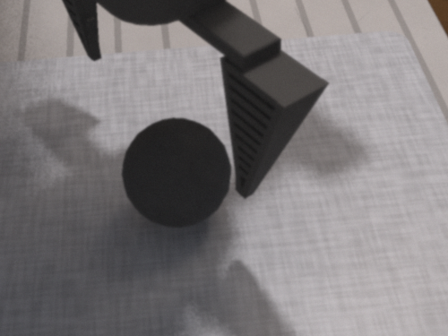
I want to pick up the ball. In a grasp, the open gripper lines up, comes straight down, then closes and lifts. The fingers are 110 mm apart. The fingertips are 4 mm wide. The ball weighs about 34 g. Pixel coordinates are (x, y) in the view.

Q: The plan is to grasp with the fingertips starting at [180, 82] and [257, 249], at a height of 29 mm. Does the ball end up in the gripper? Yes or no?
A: No
